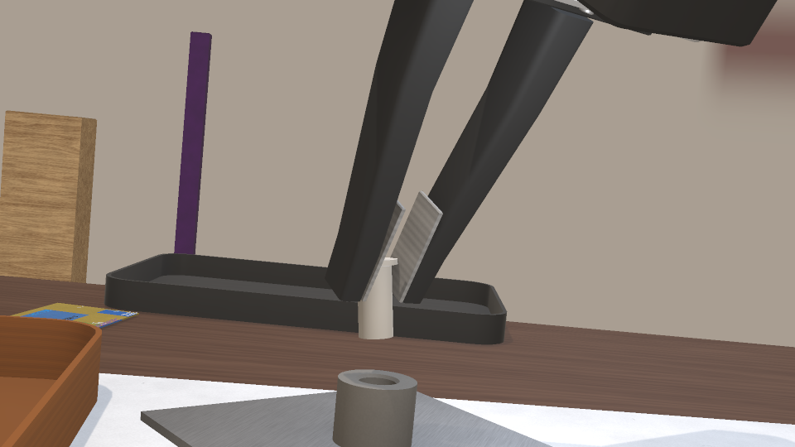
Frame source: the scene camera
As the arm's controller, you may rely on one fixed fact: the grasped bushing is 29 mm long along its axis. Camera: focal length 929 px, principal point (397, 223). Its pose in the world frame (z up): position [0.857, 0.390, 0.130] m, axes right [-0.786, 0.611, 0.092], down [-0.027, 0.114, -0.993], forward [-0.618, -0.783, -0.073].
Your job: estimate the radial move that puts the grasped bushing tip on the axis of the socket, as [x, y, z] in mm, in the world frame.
[-2.6, 0.1, 0.0]
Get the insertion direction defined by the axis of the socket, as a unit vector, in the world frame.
[0.00, 0.00, -1.00]
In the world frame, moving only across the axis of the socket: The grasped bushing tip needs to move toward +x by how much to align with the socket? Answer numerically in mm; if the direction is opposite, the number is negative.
-3
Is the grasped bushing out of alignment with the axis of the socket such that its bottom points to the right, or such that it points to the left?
right
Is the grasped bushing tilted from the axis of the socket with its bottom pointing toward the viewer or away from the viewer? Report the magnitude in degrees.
toward, 2.2°
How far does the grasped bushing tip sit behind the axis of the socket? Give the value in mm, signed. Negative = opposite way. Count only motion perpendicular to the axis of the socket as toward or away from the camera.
-1
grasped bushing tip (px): (376, 336)
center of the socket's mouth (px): (377, 379)
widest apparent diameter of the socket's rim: 38 px
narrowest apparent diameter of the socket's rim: 9 px
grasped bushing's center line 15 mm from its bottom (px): (375, 296)
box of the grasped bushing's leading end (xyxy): [358, 333, 393, 339]
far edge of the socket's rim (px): (378, 374)
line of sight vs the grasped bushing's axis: 81.1°
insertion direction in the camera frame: [-0.09, 0.99, 0.07]
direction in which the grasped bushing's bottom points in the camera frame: [0.02, 1.00, 0.04]
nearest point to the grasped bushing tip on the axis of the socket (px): (381, 336)
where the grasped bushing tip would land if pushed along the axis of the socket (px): (372, 379)
